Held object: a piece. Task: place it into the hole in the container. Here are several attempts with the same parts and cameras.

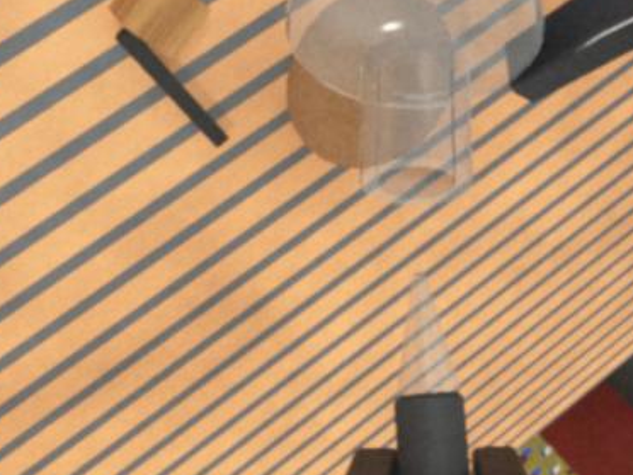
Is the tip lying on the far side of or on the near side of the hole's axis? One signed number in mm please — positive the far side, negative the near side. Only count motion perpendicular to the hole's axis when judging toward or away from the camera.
+10.9

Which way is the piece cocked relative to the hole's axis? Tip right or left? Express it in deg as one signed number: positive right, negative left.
-4

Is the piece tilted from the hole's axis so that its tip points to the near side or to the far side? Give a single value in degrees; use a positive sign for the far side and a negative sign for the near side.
-5
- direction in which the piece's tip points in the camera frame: [-0.08, -0.98, 0.18]
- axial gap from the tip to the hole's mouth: 12.7 mm

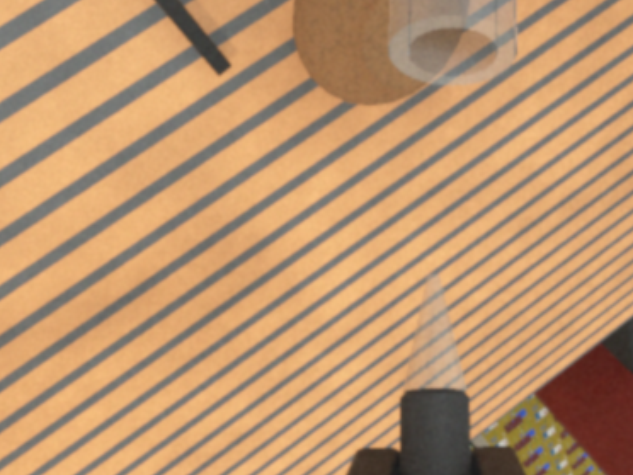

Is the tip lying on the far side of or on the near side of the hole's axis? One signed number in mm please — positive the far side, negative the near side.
+31.2

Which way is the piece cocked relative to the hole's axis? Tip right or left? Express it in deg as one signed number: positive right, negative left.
-1

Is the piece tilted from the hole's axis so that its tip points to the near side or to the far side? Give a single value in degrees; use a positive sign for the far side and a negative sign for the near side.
+2
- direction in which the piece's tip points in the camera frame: [-0.01, -0.96, 0.26]
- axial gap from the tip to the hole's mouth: 26.4 mm

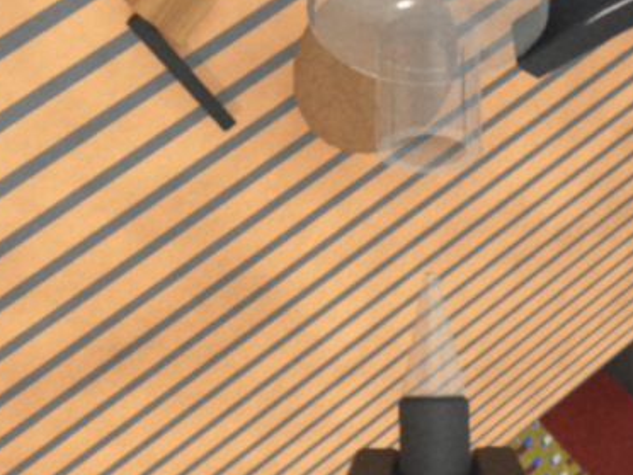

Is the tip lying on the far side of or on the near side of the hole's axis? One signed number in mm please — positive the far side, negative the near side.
+2.2

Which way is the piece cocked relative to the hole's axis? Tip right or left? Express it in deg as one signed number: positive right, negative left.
-1

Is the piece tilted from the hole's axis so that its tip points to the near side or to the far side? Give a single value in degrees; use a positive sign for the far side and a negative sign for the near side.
-9
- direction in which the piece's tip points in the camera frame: [-0.03, -0.99, 0.11]
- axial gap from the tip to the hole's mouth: 22.2 mm

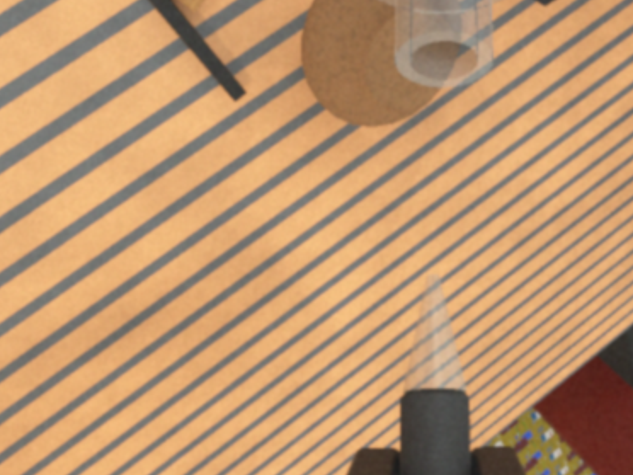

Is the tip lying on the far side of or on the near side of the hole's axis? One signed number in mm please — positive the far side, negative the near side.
+3.4

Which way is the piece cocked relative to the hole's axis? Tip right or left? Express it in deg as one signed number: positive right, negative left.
0

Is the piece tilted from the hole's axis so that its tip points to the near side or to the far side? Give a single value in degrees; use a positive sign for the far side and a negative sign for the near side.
0
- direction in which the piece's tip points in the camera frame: [-0.01, -0.96, 0.26]
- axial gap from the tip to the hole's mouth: 42.4 mm

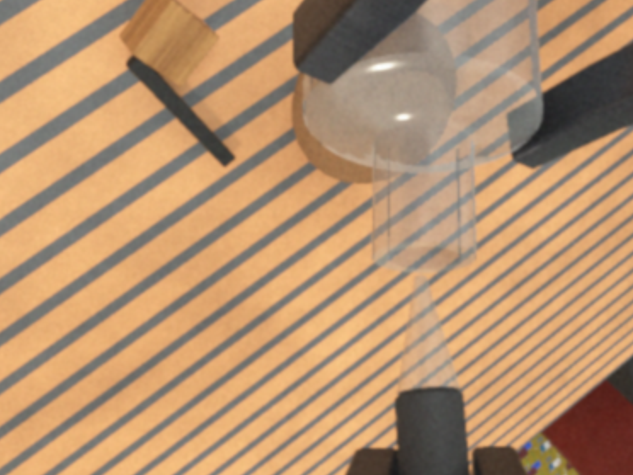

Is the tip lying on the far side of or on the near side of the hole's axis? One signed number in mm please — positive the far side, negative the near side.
+2.4

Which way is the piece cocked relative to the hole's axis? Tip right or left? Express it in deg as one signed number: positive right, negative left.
-4

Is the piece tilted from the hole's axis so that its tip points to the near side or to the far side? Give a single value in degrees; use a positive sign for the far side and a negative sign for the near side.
+2
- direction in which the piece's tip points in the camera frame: [-0.07, -0.95, 0.29]
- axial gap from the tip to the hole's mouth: 2.8 mm

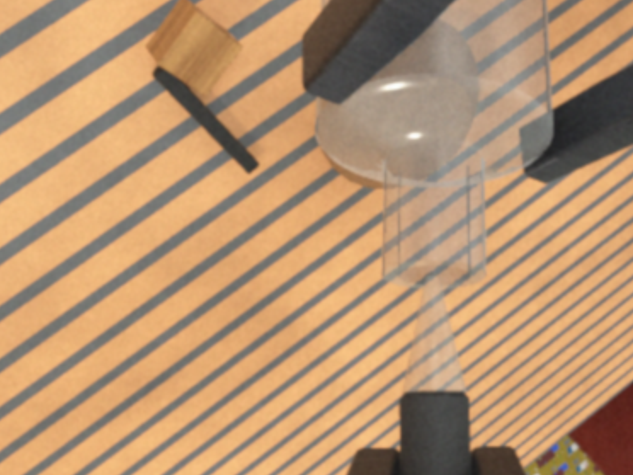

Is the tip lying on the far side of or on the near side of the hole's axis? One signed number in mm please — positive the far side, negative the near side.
-1.8

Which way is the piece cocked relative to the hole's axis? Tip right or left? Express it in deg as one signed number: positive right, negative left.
-1

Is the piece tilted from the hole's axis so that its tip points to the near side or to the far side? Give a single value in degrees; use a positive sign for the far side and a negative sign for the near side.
-3
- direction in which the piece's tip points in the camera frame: [-0.02, -0.98, 0.22]
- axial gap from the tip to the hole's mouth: 0.2 mm

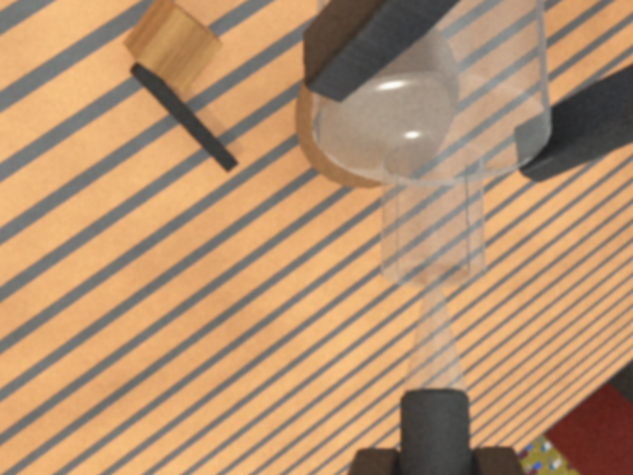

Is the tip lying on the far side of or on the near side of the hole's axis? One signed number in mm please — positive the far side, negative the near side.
0.0

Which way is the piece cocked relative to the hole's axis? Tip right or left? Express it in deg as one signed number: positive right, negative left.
0

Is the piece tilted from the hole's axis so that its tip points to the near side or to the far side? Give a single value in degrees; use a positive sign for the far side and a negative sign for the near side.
0
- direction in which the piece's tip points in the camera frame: [-0.01, -0.96, 0.26]
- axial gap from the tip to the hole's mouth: 0.1 mm

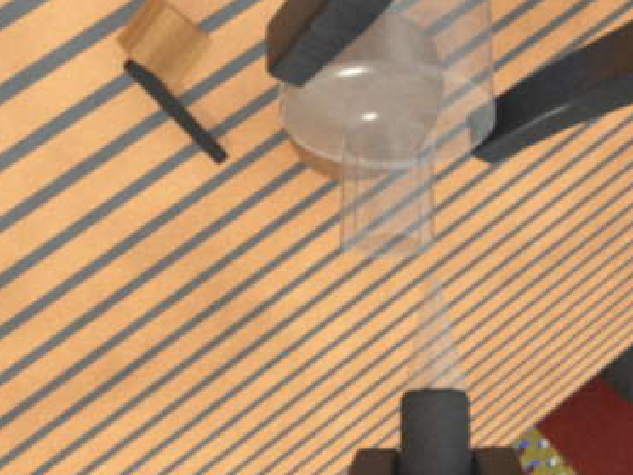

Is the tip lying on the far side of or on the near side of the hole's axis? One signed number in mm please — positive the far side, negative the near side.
-12.0

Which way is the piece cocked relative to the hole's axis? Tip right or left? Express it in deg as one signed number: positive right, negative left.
0

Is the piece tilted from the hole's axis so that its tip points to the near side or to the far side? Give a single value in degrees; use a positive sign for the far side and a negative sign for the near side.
0
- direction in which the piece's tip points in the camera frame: [-0.01, -0.96, 0.26]
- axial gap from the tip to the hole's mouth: 10.0 mm
